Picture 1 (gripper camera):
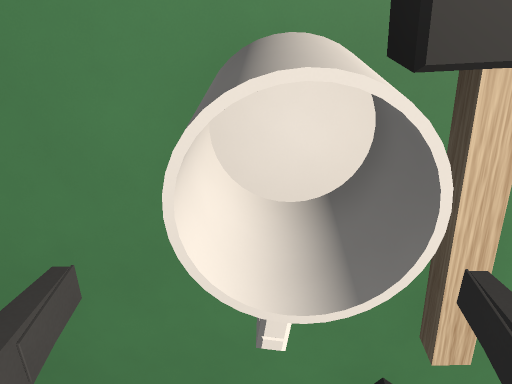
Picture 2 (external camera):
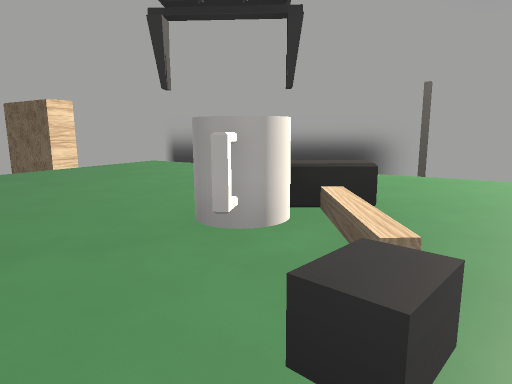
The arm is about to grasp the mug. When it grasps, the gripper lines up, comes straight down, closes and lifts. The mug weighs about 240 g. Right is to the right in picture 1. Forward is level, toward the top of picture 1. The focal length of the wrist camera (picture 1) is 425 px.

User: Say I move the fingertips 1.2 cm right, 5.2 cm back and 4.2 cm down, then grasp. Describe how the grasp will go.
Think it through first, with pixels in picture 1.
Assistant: Open fingertips: [172, 321] and [420, 324]
Their height above the table: 7.0 cm
Way in: clear.
The fingers overlap it by 0.6 cm from their tips.
Width at the pads: 1.2 cm
Once gripped, the pads press on it head-on.
Weight: about 240 g
Center of mass: [293, 166], 5.6 cm horizontally from the middle of where it's gripped
The pads can hold that.
Answer: It's held firmly, and lifts cleanly.

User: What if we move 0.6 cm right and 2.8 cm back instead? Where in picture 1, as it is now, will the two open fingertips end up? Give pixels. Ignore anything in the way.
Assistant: [115, 359] and [460, 365]

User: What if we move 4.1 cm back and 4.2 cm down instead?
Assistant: [140, 297] and [394, 300]
